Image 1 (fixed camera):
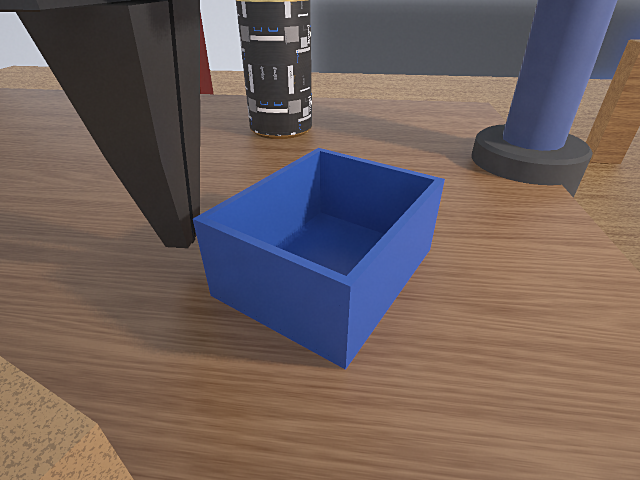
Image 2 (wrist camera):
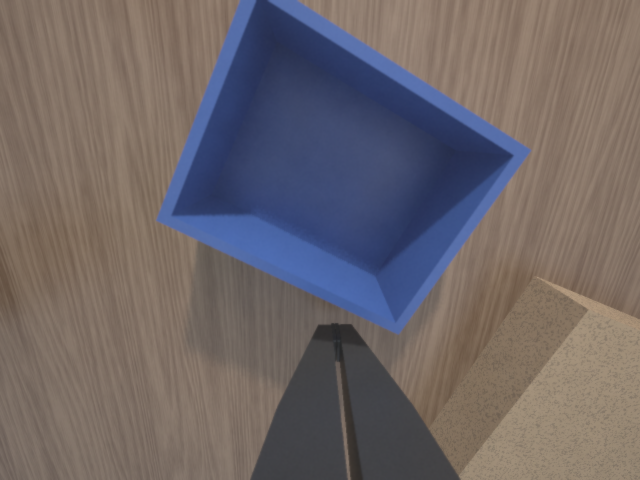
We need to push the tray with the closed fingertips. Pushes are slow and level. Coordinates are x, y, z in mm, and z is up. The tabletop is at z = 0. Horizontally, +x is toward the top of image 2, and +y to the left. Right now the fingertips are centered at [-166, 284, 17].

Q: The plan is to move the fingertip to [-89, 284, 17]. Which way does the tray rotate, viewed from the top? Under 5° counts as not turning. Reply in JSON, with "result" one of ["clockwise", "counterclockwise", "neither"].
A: {"result": "counterclockwise"}

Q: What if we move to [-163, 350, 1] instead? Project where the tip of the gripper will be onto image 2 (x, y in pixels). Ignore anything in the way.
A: [214, 311]

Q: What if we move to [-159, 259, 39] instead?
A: [396, 350]

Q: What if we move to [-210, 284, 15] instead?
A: [333, 397]

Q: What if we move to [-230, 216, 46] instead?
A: [475, 478]

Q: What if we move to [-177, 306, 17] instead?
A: [292, 351]
